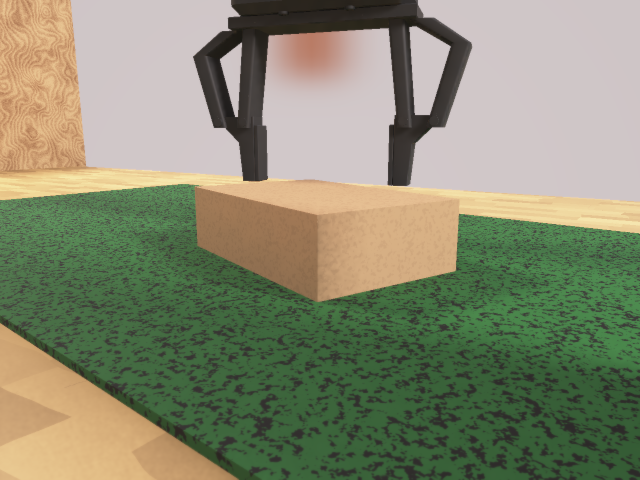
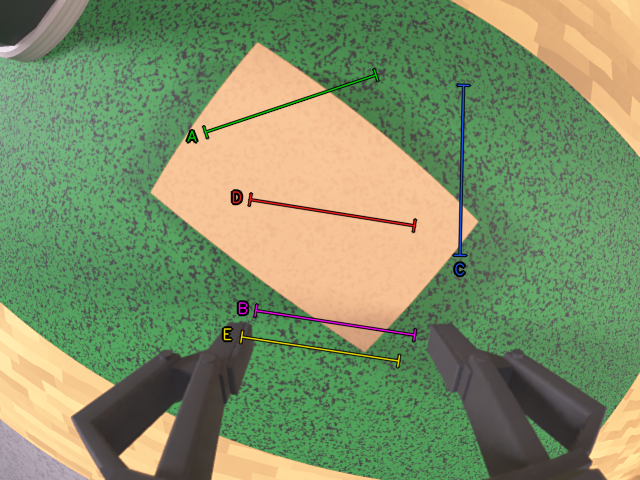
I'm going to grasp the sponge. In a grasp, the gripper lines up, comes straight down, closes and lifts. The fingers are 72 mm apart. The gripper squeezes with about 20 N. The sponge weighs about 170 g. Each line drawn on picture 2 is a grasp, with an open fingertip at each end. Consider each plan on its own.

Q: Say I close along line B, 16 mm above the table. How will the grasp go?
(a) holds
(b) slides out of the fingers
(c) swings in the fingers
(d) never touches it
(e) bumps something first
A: b

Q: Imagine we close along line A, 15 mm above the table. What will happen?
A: A finger hits the sponge on the way in.
